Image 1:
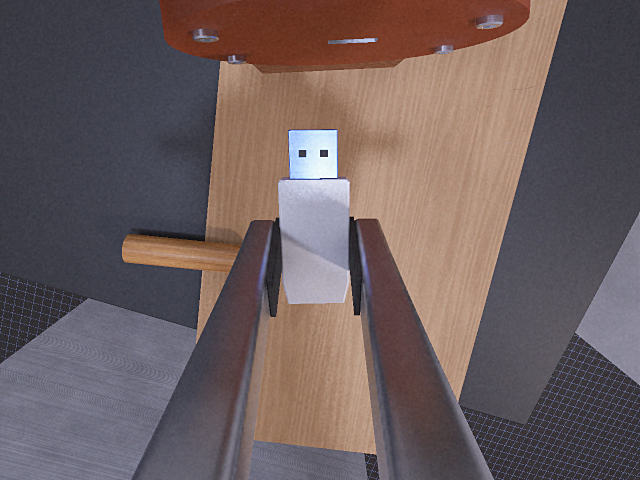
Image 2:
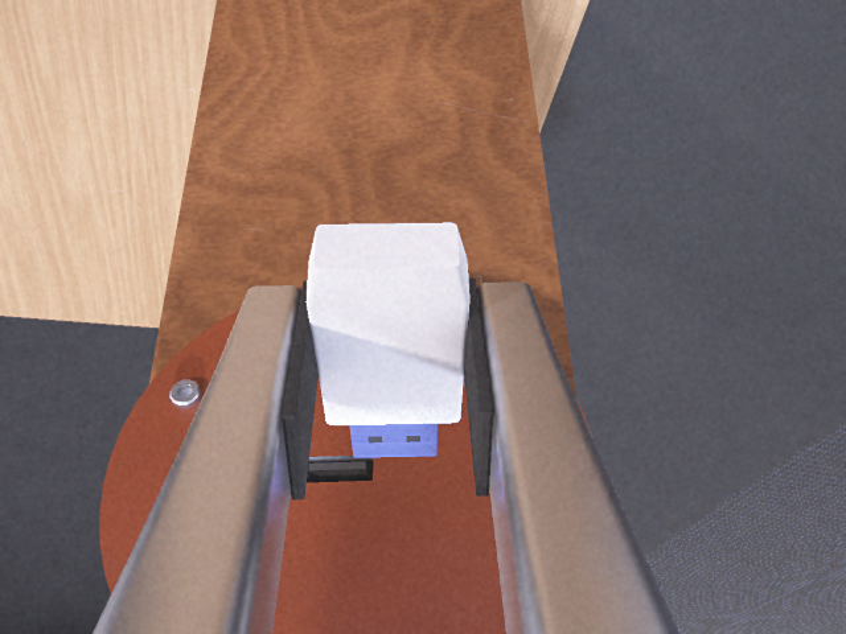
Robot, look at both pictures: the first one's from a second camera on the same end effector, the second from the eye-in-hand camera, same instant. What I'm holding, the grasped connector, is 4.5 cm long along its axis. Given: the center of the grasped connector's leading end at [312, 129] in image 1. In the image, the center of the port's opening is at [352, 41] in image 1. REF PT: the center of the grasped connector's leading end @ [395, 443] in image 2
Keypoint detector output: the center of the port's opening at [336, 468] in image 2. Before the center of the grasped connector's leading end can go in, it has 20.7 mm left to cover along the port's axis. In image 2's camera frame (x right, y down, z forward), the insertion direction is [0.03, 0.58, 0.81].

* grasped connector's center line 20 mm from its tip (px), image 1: [314, 209]
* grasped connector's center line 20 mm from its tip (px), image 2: [392, 370]
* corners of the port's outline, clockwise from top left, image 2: [300, 457], [373, 454], [373, 480], [299, 483]
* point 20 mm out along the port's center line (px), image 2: [322, 409]
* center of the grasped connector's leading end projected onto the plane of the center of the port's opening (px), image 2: [402, 502]
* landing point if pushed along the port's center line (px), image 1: [307, 37]
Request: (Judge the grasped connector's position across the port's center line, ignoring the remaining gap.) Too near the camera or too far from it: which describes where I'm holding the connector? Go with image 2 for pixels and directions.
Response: Too near the camera.
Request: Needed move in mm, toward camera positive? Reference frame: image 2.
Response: -8.4 mm
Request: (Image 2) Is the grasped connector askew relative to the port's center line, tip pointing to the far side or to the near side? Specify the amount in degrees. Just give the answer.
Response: far side, 1°
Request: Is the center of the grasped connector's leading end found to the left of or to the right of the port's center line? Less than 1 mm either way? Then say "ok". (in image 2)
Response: right
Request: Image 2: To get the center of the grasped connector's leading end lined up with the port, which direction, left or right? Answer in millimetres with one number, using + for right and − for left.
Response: -9.6
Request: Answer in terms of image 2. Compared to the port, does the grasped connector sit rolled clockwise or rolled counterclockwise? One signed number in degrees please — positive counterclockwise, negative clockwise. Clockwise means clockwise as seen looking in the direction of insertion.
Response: 0
